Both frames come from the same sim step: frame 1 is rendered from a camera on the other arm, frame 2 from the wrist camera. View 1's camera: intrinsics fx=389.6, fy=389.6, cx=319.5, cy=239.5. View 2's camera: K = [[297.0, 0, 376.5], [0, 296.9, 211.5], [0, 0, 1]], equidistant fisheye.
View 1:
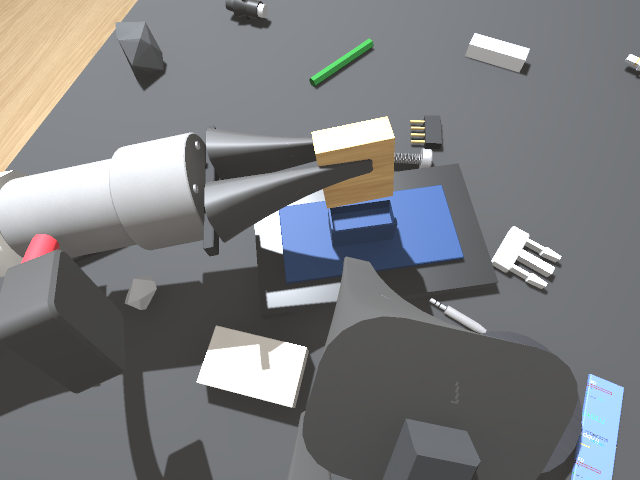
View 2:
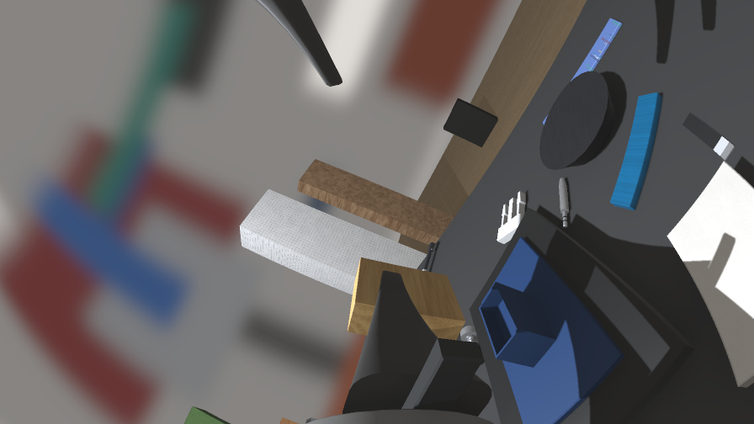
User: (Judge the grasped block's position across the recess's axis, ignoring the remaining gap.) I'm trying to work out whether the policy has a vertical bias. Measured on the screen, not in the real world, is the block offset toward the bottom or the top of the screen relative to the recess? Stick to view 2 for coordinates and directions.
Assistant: Bottom
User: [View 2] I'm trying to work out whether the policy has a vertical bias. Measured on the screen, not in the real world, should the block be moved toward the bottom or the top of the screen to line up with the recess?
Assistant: Top
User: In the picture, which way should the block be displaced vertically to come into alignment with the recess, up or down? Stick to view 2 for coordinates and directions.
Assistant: Up
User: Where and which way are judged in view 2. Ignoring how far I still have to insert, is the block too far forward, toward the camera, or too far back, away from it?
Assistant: It's too far forward.
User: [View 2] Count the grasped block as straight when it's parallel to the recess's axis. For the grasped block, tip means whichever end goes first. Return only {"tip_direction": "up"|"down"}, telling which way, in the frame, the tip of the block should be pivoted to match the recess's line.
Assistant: {"tip_direction": "down"}
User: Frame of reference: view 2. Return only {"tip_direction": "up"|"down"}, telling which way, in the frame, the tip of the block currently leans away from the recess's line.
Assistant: {"tip_direction": "up"}
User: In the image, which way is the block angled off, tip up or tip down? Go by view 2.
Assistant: Tip up
